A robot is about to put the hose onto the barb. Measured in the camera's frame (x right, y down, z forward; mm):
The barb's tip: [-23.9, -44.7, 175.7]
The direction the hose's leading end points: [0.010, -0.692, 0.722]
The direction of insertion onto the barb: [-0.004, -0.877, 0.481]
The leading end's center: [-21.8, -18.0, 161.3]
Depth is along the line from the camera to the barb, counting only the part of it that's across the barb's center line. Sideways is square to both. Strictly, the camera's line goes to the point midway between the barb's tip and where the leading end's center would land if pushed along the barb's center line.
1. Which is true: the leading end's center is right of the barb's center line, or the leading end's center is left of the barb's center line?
Right
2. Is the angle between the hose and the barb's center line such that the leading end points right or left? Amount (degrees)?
4° right
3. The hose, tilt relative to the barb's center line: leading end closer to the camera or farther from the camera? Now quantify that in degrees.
17° farther
